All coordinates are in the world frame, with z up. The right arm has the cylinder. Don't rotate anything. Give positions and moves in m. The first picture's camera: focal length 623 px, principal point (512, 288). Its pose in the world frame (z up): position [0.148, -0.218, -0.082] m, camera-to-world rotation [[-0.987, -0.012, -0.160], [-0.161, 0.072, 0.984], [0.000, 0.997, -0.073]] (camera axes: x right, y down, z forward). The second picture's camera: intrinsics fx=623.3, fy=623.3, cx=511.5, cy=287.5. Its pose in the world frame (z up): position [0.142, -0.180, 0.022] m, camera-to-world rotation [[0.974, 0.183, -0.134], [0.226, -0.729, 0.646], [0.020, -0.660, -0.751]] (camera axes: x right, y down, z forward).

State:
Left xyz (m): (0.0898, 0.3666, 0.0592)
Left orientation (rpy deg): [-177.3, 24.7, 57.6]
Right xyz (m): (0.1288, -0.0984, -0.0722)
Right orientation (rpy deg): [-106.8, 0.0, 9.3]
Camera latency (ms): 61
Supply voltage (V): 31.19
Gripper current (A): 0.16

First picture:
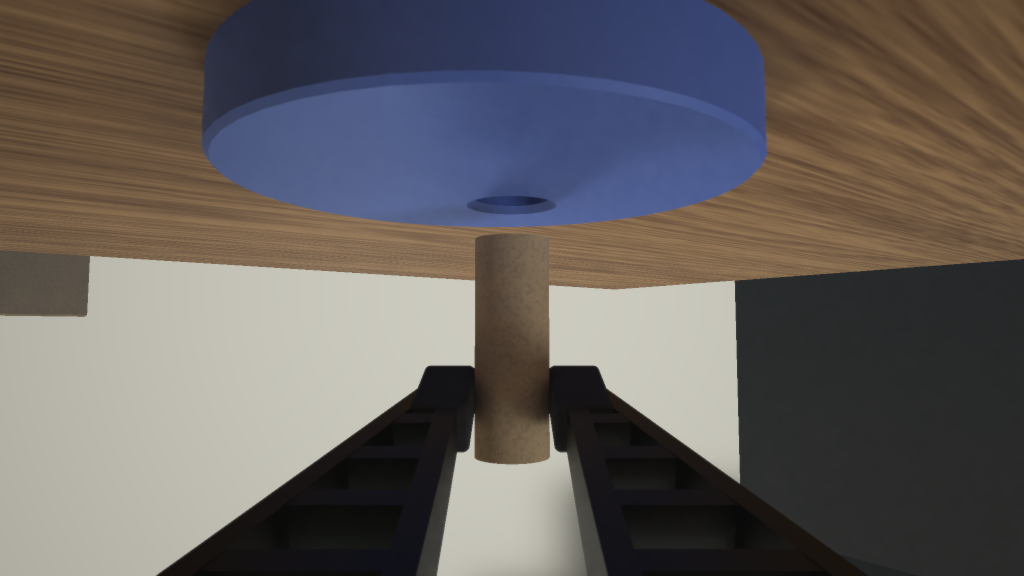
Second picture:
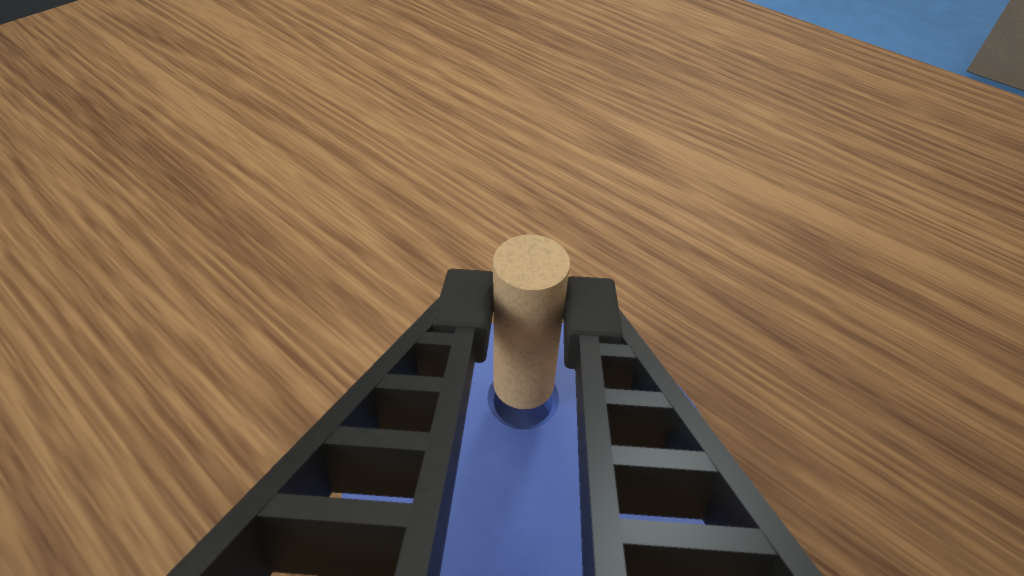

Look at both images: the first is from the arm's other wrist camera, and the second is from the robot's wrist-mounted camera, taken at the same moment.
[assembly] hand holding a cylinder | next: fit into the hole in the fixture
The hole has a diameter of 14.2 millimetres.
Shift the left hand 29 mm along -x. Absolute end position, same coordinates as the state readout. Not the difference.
(0.0608, 0.3666, 0.0592)
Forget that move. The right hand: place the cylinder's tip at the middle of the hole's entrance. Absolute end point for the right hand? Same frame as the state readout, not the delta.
(0.1289, -0.0984, -0.0786)
